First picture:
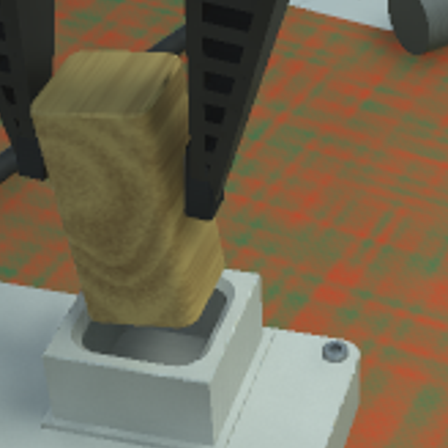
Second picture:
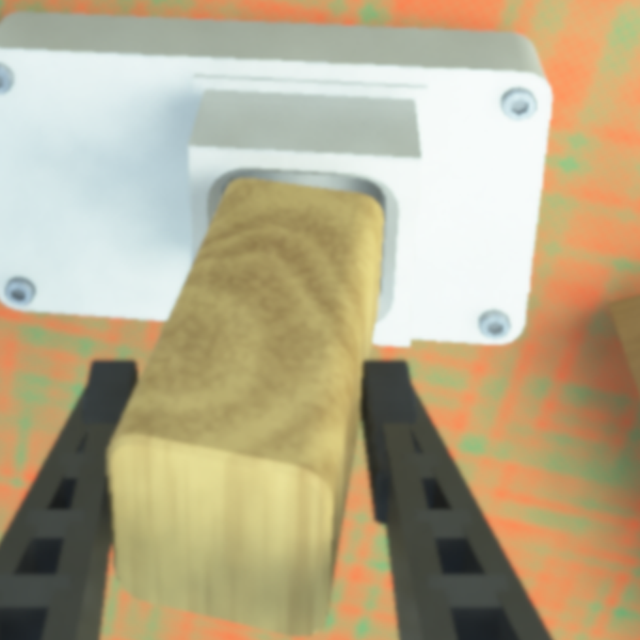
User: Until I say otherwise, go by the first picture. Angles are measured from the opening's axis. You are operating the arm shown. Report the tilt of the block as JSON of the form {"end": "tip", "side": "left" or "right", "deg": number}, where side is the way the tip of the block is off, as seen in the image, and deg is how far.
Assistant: {"end": "tip", "side": "right", "deg": 6}

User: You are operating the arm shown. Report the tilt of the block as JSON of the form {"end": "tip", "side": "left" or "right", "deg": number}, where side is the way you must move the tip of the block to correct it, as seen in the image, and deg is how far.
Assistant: {"end": "tip", "side": "left", "deg": 6}

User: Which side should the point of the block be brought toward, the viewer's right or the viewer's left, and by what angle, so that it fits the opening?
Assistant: The viewer's left, 6°

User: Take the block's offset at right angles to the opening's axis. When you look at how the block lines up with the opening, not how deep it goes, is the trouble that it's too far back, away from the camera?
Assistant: Yes

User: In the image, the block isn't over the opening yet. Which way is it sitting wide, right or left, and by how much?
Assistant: Right, 1.4 mm

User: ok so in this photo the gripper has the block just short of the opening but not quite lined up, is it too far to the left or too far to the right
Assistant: too far to the right

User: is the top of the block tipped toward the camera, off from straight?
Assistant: no
